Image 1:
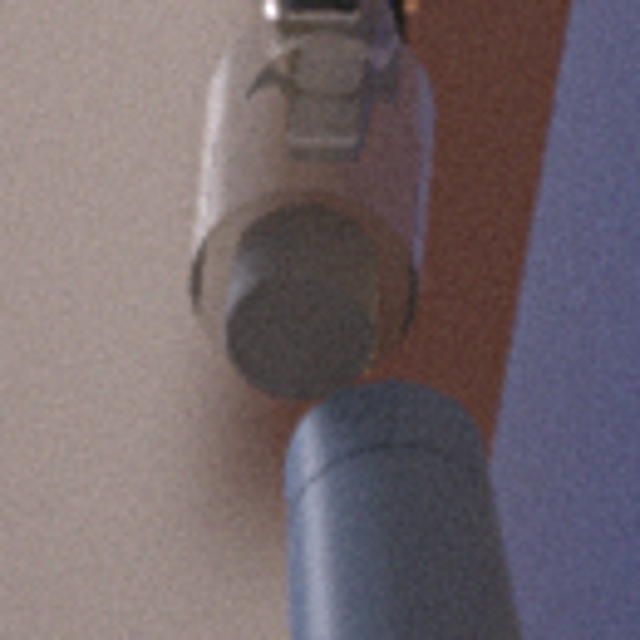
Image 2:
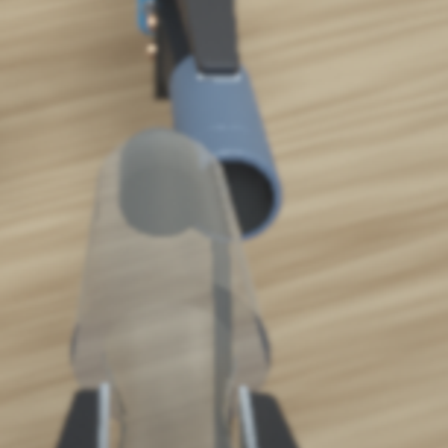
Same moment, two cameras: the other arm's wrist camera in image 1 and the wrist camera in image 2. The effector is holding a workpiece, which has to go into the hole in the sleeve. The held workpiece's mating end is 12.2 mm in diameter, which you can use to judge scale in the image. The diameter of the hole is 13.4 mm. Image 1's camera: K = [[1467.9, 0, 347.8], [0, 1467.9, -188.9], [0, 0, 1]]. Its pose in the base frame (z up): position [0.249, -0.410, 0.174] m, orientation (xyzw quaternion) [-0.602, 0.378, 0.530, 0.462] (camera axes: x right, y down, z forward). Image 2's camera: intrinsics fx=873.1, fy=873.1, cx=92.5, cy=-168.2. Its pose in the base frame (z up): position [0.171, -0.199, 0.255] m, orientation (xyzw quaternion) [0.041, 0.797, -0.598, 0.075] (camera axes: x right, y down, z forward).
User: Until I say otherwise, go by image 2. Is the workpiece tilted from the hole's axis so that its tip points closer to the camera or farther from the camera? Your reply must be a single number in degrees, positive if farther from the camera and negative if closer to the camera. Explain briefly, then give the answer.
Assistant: If it were straight, the workpiece would be seen about 32° from end-on
It's seen about 37° from end-on
Its rear end leans 37 - 32 = 5° farther from the camera, so its tip points closer to the camera
Answer: -5
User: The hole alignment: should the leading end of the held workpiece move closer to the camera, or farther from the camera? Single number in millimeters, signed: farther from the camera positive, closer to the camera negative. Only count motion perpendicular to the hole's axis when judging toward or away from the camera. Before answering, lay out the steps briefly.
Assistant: Image 2: tip at [159, 160], hole at [231, 198]
Image 1: tip at [299, 338], hole at [386, 460]
Let g be the gap along the axis, d the offset away from image 2's camera, and s the offset to the right in image 2
s ≈ -10.2 mm
In image 2 it looks -6.8 mm out along the axis: 0.56 g + 0.82 d + 0.05 s = -6.8
In image 1 it looks 9.2 mm out along the axis: 0.66 g - 0.17 d - 0.73 s = 9.2
Solving: g = 0.6 mm, d = -8.1 mm
Answer: +8.1
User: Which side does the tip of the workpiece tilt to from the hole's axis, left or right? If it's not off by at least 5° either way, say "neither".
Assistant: neither
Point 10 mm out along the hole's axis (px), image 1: [376, 376]
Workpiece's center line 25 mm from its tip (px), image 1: [315, 167]
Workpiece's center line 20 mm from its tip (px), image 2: [164, 258]
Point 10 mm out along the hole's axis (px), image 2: [239, 241]
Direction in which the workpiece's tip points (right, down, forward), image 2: [0.04, -0.27, 0.96]
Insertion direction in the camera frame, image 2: [0.04, -0.19, 0.98]
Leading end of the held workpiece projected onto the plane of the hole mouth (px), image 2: [159, 158]
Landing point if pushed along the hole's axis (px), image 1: [299, 344]
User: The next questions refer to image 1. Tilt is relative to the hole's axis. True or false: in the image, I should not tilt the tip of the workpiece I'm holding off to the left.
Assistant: True
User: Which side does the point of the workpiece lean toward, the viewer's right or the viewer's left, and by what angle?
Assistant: The viewer's left, 5°
